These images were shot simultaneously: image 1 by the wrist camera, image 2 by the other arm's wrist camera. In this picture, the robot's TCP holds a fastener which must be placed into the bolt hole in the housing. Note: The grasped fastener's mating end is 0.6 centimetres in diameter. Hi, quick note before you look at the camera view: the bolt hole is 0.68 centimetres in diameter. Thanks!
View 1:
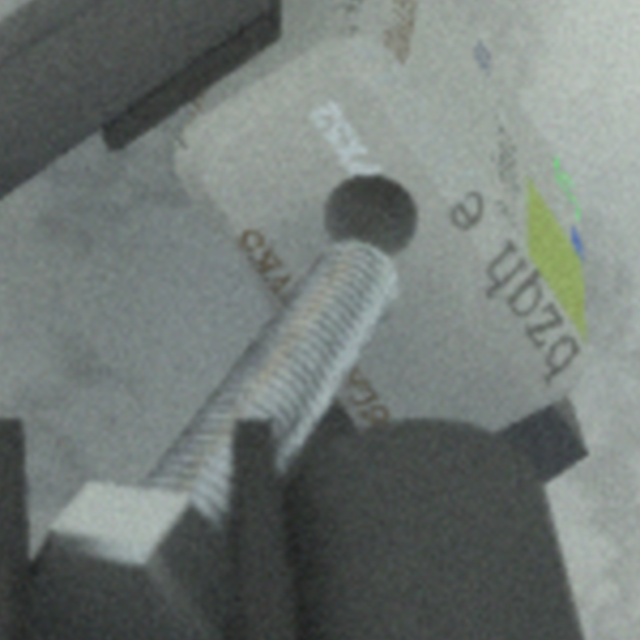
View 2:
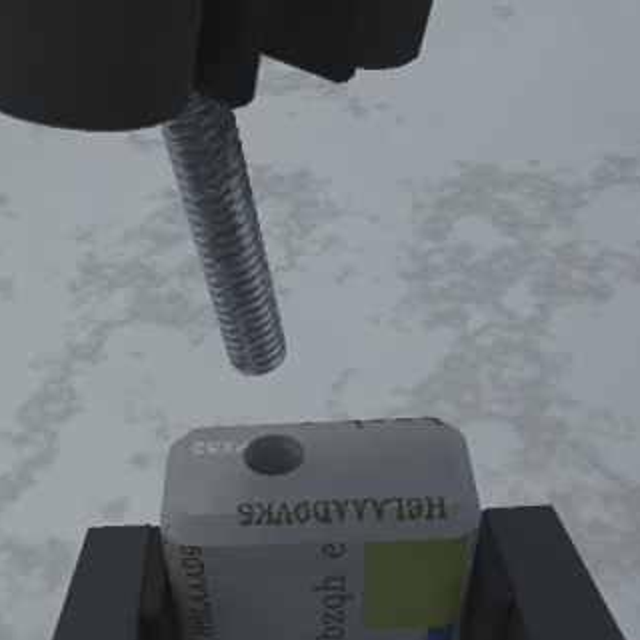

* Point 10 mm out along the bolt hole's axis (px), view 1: [358, 282]
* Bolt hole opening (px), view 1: [370, 217]
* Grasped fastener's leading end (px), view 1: [357, 280]
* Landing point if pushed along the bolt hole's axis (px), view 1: [372, 201]
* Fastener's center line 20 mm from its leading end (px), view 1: [246, 434]
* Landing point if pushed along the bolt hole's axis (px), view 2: [264, 450]
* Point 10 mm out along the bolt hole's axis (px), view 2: [269, 378]

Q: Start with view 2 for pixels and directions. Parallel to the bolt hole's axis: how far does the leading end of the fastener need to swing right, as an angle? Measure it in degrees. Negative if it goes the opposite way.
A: -8

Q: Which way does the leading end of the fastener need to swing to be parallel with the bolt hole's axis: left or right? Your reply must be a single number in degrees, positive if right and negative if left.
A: -8
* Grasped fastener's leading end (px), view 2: [258, 355]

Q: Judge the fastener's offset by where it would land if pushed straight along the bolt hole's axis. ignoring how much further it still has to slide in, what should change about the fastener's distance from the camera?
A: make it closer

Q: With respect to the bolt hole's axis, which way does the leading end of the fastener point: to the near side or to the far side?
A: Far side

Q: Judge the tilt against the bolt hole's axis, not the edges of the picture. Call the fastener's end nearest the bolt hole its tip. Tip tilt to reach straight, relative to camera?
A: 10° toward the camera.
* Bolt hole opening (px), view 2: [273, 454]
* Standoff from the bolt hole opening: 12.2 mm
